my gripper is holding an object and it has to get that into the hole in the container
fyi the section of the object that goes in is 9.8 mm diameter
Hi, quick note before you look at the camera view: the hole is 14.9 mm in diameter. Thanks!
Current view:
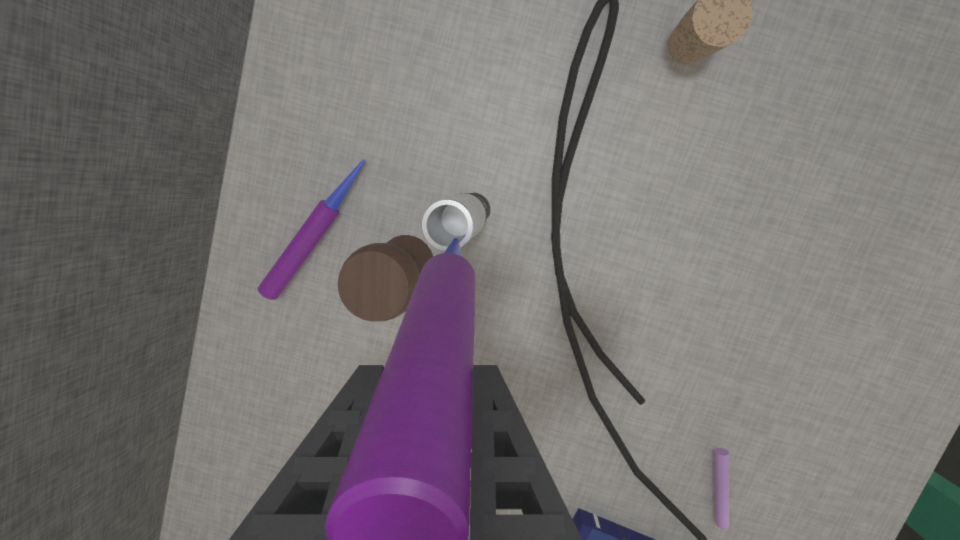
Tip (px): (455, 240)
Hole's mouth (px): (447, 225)
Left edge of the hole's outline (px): (426, 225)
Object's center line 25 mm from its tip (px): (451, 263)
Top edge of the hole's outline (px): (446, 204)
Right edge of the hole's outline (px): (467, 225)
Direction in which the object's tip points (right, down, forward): [0.00, -0.33, 0.95]

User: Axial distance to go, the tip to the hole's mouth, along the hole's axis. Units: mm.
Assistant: Unclear when looking along the axis: roughly 0 to 10 mm. A side view would help.

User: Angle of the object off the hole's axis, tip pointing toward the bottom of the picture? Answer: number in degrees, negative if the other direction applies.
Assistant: -9

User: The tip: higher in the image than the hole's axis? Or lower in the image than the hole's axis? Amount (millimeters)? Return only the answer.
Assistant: Lower, 4 mm

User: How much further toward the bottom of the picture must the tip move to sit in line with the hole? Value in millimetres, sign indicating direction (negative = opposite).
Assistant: -4
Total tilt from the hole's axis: 9°
